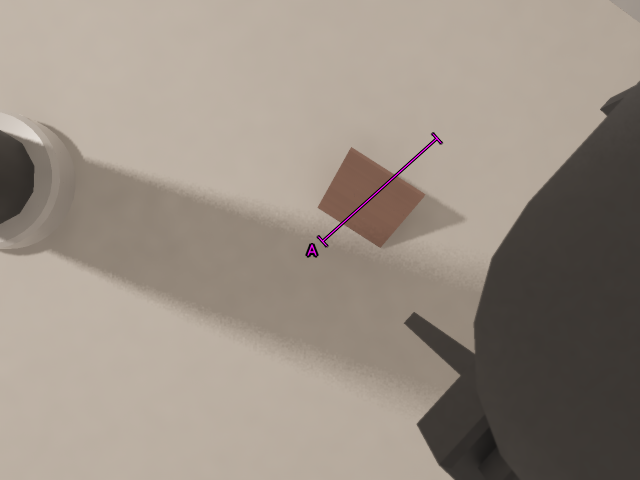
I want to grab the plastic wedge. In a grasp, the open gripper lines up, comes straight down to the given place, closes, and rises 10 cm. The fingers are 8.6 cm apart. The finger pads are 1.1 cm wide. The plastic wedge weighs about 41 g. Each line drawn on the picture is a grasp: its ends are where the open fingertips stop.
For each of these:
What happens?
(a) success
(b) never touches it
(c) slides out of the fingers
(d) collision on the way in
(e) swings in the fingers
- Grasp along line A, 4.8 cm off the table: b
